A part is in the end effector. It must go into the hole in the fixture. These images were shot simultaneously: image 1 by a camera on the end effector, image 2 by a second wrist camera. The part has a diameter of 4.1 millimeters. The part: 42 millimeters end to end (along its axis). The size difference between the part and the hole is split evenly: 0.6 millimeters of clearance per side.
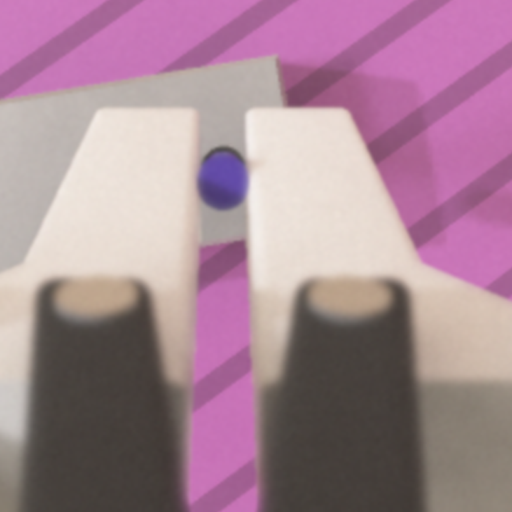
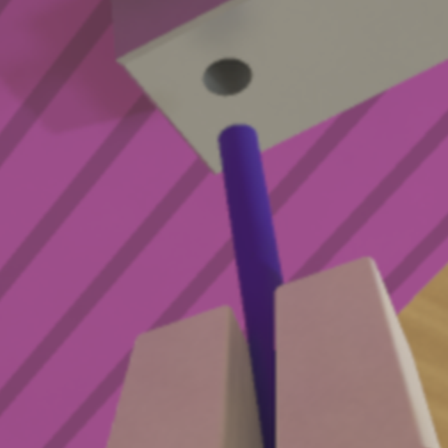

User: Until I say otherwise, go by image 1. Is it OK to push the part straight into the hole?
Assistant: Yes. It's lined up and straight, so slide it straight in.
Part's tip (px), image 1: (223, 170)
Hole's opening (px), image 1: (223, 169)
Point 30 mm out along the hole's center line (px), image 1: (223, 175)
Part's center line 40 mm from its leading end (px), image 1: (223, 182)
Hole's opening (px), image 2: (227, 77)
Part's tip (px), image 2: (237, 138)
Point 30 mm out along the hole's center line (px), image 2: (262, 291)
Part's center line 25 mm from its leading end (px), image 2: (269, 330)
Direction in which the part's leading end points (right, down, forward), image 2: [-0.13, -0.57, 0.81]
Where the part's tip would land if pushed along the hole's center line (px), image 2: (227, 77)
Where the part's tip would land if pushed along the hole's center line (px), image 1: (223, 169)
